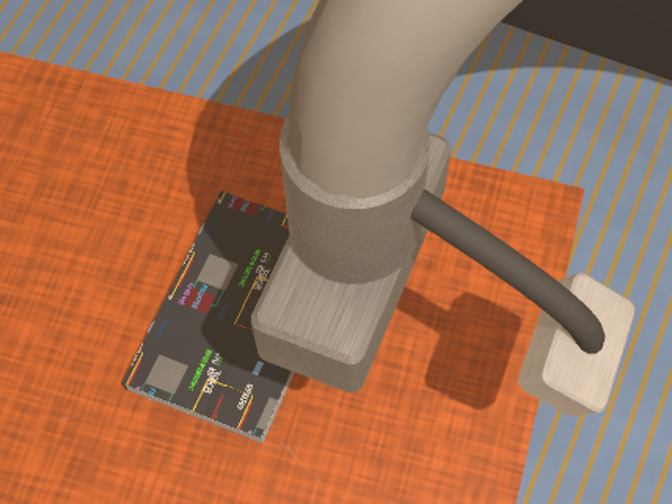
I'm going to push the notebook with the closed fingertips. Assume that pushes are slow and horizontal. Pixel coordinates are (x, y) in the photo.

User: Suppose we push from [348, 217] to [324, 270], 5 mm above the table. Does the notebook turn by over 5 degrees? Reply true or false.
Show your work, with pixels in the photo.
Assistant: In the photo, it goes mostly down.
The center of mass is at [240, 311].
The push's line passes right of the center of mass.
Pushing down, right of the center of mass, turns it clockwise.
Answer: true
